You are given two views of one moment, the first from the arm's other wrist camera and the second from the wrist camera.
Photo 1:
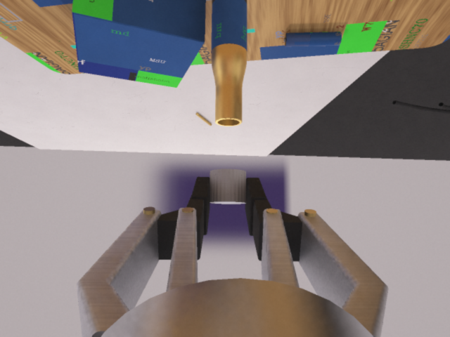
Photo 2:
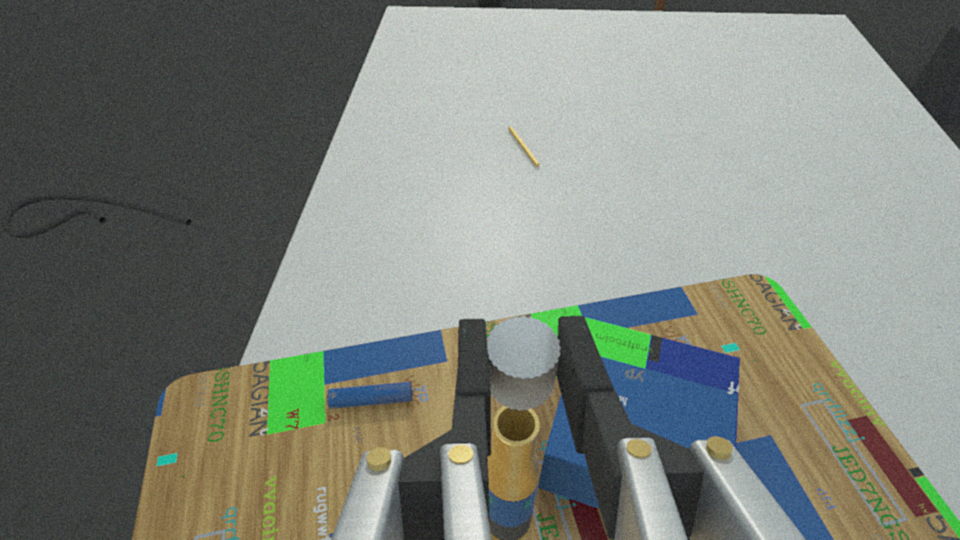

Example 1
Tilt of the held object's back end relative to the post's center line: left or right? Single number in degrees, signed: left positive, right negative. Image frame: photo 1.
0
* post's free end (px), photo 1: (228, 122)
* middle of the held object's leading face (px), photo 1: (228, 171)
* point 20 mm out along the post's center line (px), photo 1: (228, 156)
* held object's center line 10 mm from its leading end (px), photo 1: (227, 189)
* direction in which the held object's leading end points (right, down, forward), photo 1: [0.01, -0.99, 0.16]
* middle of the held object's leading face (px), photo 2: (520, 379)
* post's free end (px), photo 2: (516, 423)
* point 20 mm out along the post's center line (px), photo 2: (518, 393)
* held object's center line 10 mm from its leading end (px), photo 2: (521, 360)
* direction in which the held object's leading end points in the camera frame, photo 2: [0.01, 0.66, 0.75]
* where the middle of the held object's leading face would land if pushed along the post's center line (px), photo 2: (516, 423)
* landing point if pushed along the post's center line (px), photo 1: (228, 122)
